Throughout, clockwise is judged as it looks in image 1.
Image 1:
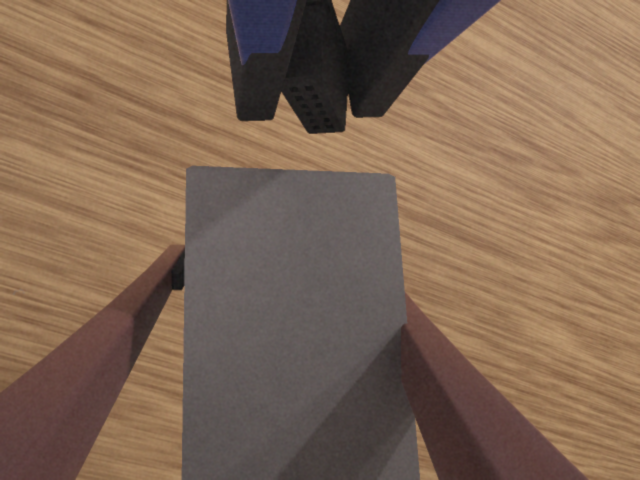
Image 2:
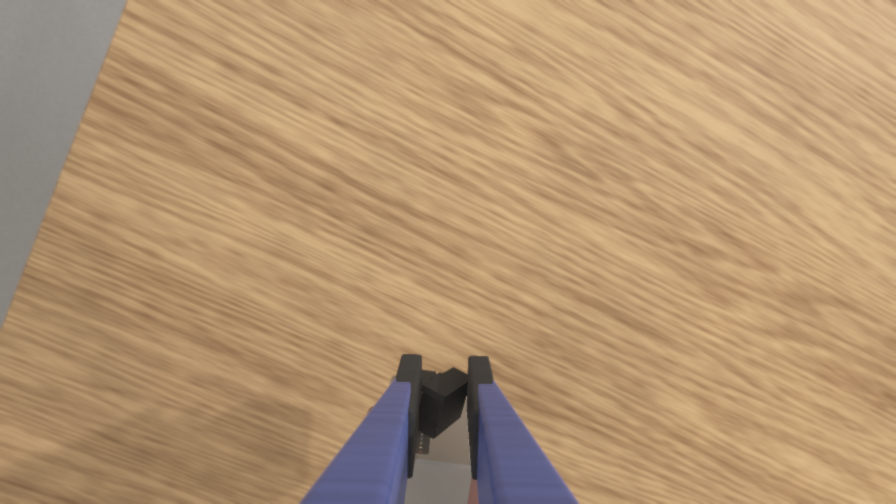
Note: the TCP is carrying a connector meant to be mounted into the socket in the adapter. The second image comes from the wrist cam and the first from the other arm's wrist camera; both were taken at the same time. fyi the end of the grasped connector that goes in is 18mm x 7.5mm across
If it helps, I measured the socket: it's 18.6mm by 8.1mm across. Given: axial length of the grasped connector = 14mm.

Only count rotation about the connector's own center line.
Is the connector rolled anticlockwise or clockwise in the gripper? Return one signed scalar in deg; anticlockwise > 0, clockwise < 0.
29

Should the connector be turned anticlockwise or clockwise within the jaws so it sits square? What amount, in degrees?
Clockwise, 29°

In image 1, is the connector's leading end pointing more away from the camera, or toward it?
Toward
